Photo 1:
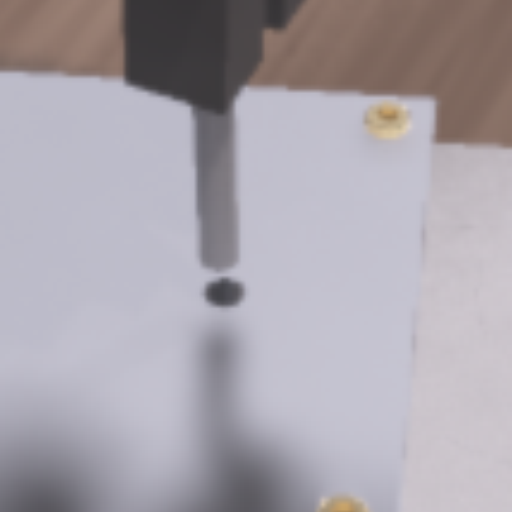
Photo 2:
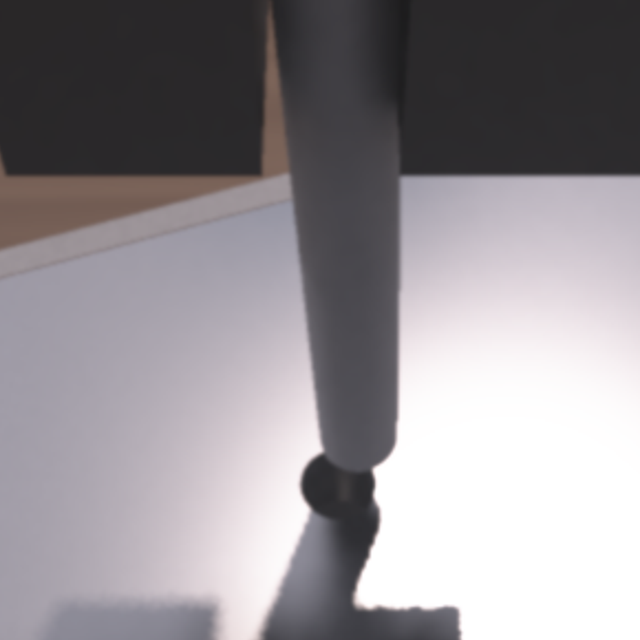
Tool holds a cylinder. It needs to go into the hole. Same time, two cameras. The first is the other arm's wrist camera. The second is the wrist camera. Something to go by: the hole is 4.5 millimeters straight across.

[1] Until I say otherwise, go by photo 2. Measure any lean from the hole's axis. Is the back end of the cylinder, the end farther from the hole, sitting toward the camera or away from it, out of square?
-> Toward the camera
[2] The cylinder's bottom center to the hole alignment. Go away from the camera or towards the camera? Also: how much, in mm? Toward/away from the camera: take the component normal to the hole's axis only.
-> 0.0 mm
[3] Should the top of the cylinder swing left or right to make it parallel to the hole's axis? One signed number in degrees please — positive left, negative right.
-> -1
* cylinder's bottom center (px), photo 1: (219, 262)
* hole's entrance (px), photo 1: (224, 292)
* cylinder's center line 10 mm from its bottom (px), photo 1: (216, 188)
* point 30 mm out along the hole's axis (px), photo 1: (224, 73)
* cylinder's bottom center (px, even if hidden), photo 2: (359, 439)
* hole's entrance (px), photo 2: (338, 483)
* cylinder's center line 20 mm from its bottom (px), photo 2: (348, 238)
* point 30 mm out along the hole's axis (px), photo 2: (328, 156)
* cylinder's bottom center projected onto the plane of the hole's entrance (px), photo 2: (359, 483)
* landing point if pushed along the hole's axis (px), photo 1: (219, 299)
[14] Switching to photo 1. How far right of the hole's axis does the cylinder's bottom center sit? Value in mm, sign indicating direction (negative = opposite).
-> -0.5
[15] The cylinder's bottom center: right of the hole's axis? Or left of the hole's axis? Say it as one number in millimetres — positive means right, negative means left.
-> -0.5
